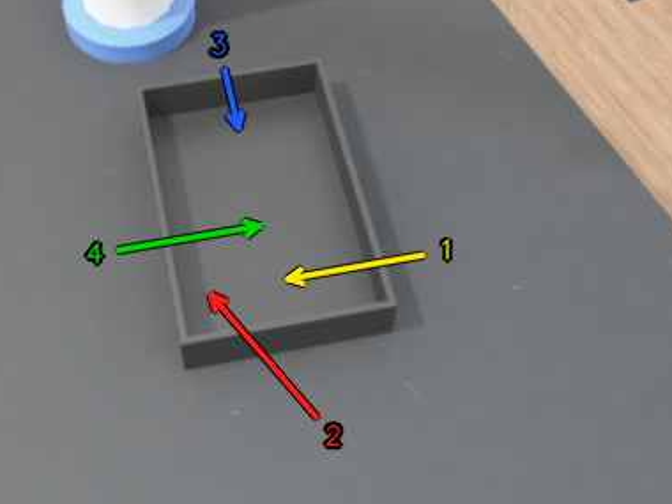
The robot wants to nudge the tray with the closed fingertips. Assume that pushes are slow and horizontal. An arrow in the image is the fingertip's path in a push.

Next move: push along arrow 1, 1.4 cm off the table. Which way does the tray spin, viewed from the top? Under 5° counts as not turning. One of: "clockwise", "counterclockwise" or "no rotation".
clockwise
